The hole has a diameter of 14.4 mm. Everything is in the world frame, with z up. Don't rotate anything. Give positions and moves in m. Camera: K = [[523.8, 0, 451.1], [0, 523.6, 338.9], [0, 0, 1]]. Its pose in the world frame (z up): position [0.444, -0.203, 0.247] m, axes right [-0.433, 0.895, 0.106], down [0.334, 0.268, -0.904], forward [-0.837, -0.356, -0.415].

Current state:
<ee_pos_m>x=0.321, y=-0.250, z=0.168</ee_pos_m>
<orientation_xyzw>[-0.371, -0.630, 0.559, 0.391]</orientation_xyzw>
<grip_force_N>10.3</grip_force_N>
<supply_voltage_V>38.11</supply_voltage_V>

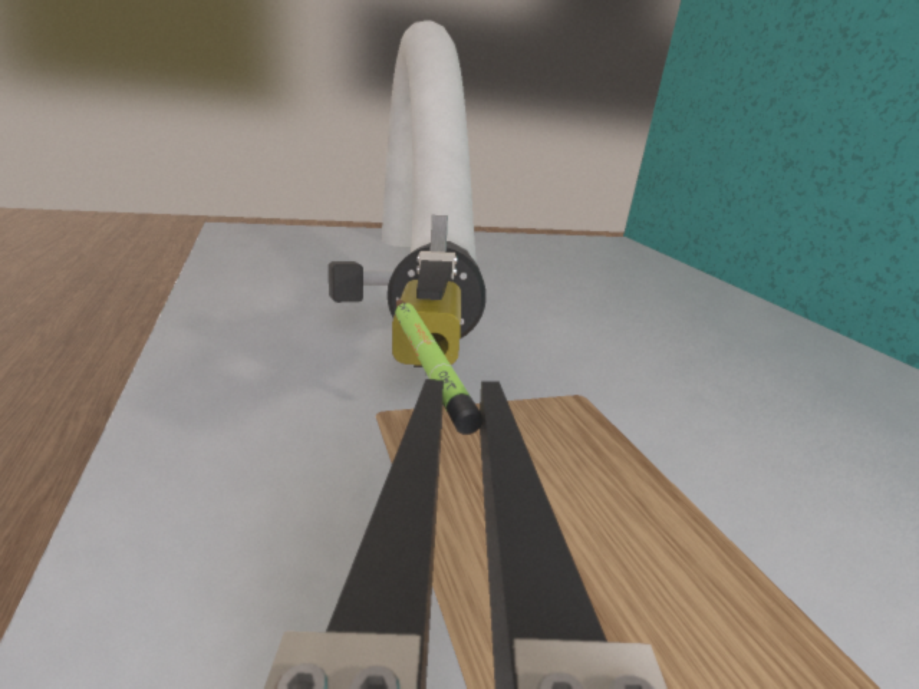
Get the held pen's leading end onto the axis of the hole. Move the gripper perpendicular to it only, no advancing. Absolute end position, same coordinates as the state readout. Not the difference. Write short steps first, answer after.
Now at x=0.321, y=-0.250, z=0.168
Move by x=-0.006, y=0.018, z=-0.032
x: 0.321 - 0.006 = 0.315
y: -0.250 + 0.018 = -0.232
z: 0.168 - 0.032 = 0.136
Final answer: x=0.315, y=-0.232, z=0.136
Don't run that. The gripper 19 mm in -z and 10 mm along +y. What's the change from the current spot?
x=0.000, y=0.010, z=-0.019
